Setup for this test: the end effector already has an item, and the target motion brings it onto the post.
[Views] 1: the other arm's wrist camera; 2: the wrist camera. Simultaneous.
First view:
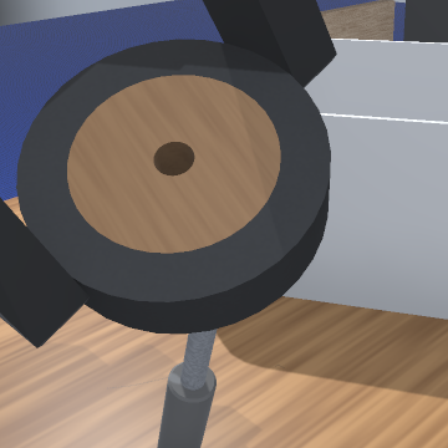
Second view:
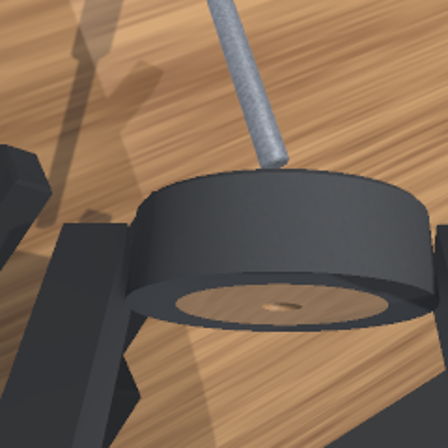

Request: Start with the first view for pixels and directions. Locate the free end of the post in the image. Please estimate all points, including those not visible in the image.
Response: [217, 257]
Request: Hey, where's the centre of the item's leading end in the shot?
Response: [186, 203]
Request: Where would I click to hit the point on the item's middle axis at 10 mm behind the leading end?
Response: [177, 170]
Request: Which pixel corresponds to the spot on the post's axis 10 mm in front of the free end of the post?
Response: [225, 219]
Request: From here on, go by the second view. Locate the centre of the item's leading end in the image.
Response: [282, 215]
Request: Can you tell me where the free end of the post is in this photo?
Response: [275, 165]
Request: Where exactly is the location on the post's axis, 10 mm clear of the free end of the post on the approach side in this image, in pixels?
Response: [294, 221]
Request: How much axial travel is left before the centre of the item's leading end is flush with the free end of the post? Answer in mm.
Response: 10 mm
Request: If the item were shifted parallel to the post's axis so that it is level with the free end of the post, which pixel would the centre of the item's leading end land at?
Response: [263, 158]
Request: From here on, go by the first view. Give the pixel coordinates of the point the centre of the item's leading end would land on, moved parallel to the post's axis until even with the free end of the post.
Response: [181, 242]
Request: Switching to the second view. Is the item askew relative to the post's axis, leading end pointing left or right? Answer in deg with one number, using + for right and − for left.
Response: 19
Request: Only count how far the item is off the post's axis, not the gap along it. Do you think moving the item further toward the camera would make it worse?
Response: Yes
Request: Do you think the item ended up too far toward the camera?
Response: Yes
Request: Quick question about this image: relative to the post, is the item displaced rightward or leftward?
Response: It's displaced leftward.
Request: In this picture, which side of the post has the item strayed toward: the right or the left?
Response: It has strayed toward the left.
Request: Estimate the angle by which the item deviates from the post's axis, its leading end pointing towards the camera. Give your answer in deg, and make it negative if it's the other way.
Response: -3
